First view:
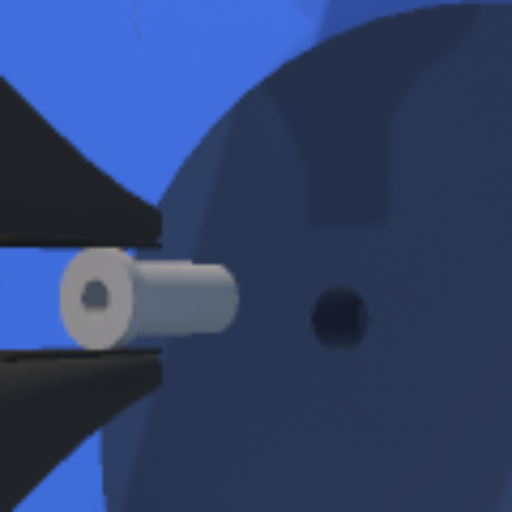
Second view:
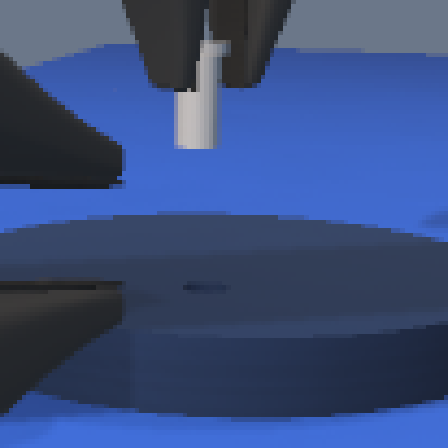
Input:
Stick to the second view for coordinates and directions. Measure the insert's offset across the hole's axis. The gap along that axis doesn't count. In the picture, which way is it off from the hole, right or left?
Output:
left
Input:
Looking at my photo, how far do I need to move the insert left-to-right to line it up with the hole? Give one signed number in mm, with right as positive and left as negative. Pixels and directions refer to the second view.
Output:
+2.2 mm
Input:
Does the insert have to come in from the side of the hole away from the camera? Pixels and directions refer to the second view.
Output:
No
